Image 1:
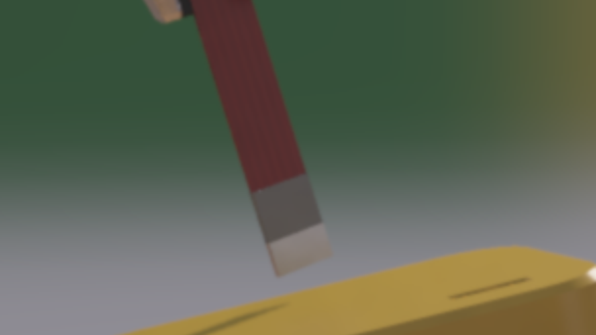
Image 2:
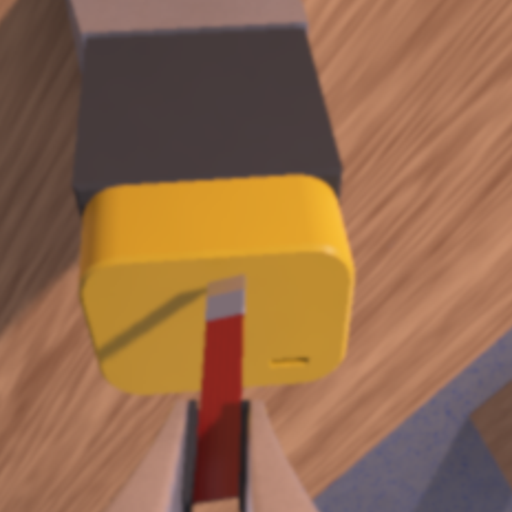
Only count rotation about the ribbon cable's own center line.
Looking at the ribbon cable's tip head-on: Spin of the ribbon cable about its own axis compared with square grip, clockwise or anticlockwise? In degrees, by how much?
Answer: clockwise, 17°
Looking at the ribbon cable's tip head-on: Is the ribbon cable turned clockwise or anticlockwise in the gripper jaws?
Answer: clockwise
